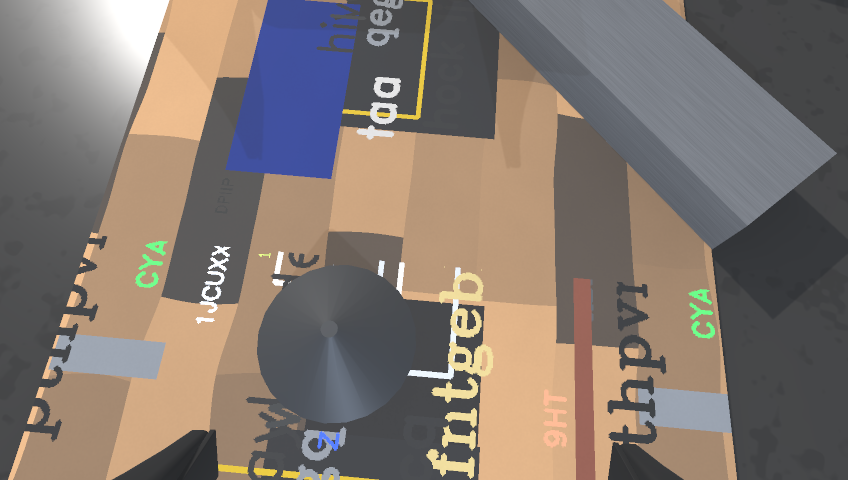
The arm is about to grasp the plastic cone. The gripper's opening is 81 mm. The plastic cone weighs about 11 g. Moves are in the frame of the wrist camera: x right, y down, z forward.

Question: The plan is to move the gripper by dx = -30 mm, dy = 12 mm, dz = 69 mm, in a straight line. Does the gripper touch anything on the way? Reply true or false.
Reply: true

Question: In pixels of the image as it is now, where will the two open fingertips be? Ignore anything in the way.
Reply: (206, 406) and (448, 413)

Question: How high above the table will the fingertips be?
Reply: -20 mm

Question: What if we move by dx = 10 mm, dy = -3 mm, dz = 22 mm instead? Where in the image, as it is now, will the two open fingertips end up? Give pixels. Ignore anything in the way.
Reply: (292, 403) and (618, 414)

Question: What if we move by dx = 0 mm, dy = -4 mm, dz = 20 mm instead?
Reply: (248, 405) and (581, 415)

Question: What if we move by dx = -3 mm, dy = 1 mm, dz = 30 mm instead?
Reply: (250, 411) and (559, 421)
